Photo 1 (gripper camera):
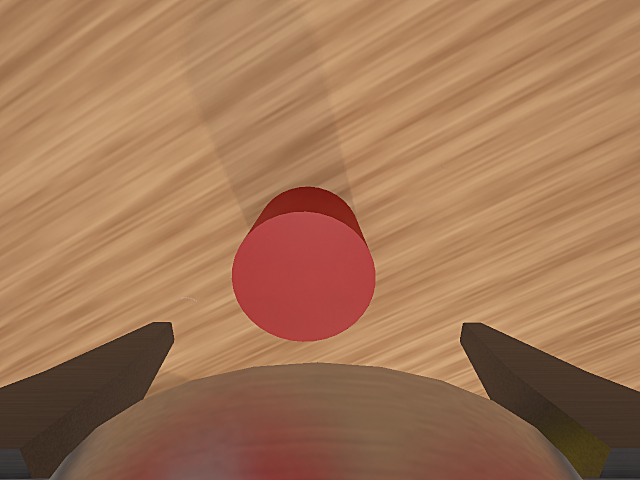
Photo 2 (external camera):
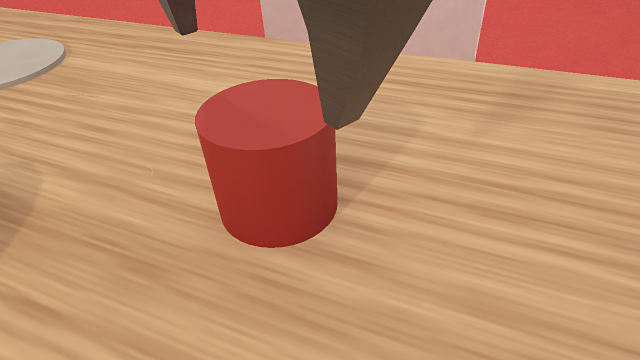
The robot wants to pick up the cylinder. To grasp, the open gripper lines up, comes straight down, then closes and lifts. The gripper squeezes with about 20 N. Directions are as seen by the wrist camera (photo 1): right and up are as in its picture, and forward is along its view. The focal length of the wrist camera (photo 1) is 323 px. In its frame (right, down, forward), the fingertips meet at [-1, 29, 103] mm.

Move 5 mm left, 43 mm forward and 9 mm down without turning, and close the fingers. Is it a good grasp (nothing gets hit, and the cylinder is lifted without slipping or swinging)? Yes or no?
No

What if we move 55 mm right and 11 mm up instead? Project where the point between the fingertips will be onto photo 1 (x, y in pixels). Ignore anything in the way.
[488, 295]

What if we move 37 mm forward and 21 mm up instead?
[319, 257]

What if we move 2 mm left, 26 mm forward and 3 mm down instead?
[312, 320]

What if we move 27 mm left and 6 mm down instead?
[233, 349]
